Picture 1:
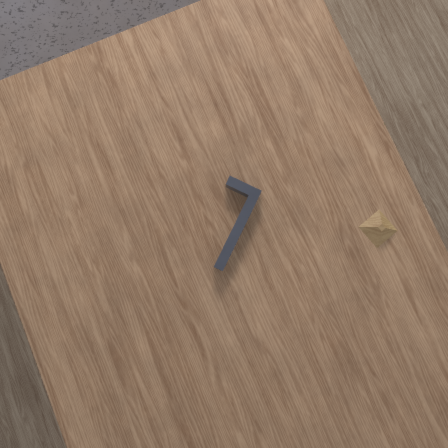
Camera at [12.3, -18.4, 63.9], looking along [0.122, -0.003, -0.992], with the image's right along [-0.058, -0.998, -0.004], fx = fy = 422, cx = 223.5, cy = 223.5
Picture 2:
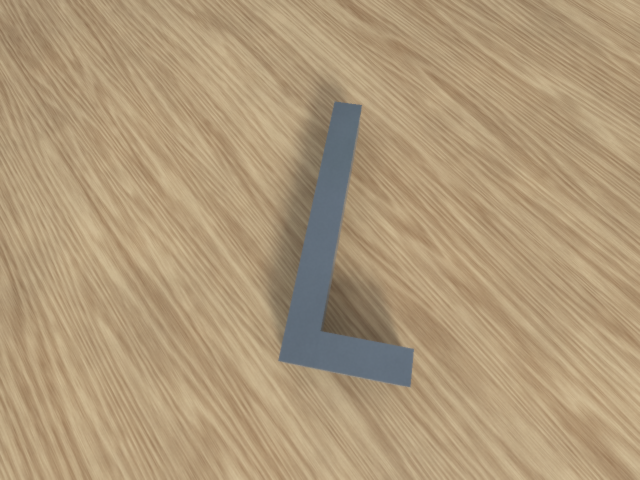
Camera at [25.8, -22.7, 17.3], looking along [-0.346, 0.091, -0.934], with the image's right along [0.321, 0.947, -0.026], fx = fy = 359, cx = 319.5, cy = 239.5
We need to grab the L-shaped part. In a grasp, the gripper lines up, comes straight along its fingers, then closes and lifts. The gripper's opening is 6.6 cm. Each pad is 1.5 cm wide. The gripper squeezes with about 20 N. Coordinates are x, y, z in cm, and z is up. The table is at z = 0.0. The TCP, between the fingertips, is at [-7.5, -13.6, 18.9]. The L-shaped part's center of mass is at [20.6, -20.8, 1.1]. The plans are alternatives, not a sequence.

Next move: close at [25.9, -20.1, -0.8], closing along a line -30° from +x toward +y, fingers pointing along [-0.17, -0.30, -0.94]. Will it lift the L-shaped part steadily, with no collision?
No

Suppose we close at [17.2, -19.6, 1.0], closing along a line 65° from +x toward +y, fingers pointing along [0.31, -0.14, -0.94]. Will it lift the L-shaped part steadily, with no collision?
Yes

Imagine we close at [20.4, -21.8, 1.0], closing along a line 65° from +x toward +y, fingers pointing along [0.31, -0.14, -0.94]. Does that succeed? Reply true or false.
true

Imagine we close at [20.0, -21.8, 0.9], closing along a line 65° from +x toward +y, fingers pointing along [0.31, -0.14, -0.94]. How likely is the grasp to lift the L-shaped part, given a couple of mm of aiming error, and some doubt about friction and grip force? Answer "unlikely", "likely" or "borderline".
likely

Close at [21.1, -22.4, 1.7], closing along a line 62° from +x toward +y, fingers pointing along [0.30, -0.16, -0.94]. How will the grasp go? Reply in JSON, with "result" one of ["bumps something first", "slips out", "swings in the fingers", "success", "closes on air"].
{"result": "success"}
